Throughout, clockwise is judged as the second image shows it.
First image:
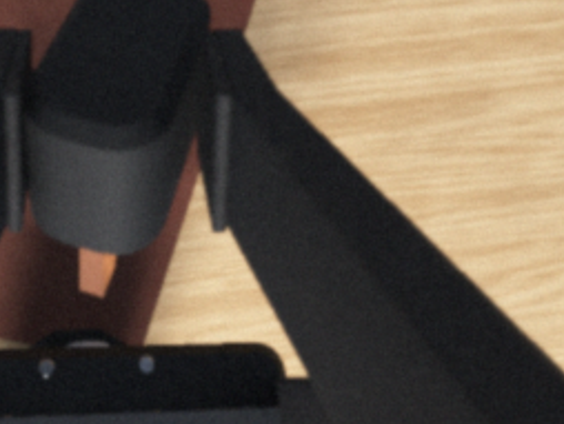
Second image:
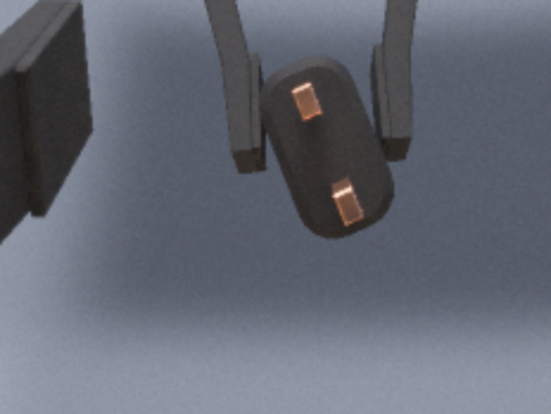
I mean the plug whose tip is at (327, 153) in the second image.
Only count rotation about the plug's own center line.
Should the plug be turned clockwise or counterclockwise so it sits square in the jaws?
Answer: Clockwise
